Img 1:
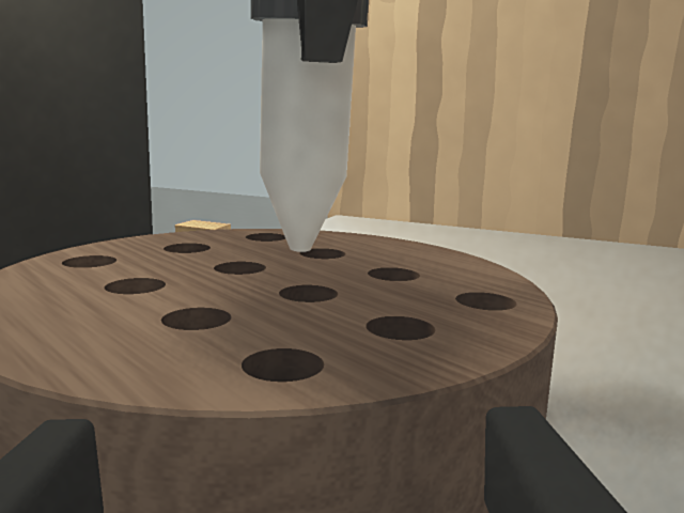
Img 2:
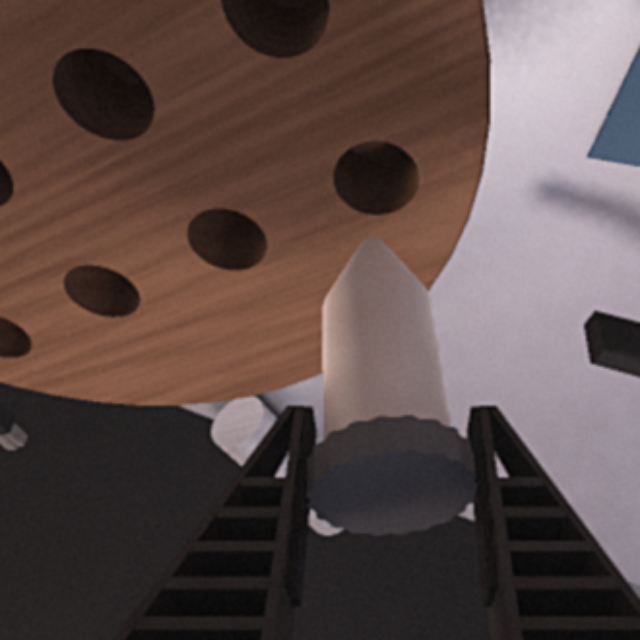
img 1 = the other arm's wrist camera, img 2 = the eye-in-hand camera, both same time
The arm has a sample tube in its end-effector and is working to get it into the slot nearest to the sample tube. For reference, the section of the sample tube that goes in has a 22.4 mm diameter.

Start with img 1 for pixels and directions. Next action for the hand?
Tilt the sample tube's rear end 4° away from the camera, pivoting on its leading end. Move the sample tube 4 mm left and 1 mm toward the camera. Then guide it straight in.
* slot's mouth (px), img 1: x=283, y=364
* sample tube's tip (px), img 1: x=300, y=248
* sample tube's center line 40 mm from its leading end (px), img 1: x=306, y=94
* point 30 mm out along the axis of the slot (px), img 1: x=283, y=258
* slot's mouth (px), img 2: x=376, y=179
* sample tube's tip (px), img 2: x=372, y=247
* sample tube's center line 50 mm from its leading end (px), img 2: x=387, y=431
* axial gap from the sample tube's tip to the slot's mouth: 33 mm
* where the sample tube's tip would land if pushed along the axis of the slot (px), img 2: x=374, y=164
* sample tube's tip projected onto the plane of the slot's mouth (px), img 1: x=298, y=362
